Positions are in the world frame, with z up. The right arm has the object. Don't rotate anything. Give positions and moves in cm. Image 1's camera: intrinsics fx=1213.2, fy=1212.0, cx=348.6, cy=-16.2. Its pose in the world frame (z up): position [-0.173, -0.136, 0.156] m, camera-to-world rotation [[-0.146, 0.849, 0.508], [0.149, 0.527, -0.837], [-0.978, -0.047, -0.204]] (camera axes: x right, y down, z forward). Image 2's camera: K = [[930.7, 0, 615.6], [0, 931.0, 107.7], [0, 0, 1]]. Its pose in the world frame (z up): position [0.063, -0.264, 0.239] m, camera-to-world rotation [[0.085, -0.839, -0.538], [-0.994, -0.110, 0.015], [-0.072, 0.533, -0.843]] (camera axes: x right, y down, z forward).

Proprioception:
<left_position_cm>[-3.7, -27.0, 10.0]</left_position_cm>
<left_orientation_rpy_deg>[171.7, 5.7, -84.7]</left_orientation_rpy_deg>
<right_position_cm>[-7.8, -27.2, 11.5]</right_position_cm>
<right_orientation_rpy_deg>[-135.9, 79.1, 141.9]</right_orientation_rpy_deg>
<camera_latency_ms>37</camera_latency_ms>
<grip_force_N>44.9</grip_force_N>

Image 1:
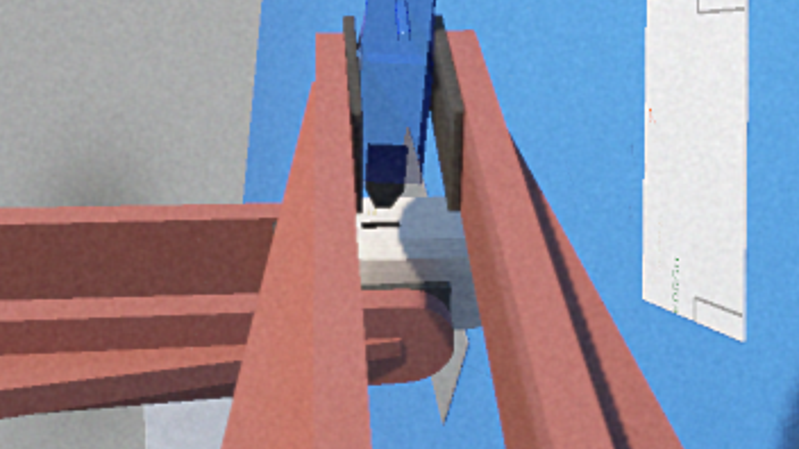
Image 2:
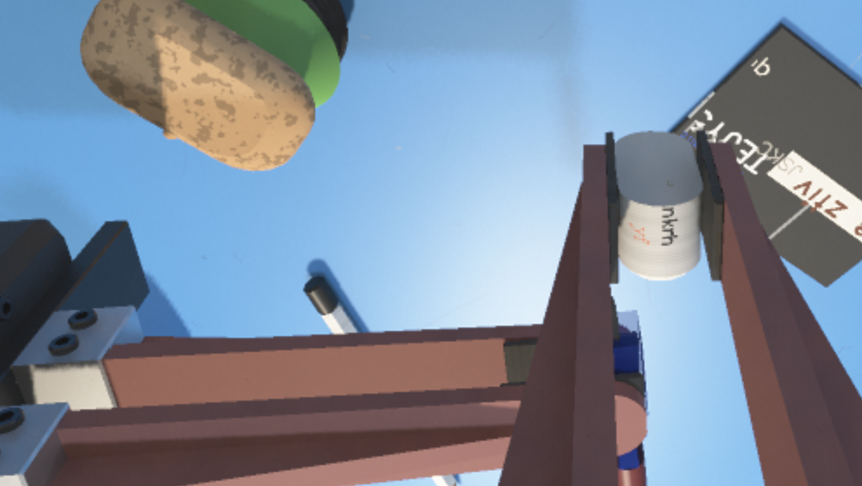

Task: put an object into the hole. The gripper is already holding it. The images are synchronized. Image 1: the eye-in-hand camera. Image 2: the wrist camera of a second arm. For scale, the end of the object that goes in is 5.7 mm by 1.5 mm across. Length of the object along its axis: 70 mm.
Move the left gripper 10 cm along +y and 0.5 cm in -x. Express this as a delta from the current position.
[-0.5, 10.0, 0.0]
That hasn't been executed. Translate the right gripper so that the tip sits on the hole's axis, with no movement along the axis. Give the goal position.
[-7.7, -27.9, 11.4]
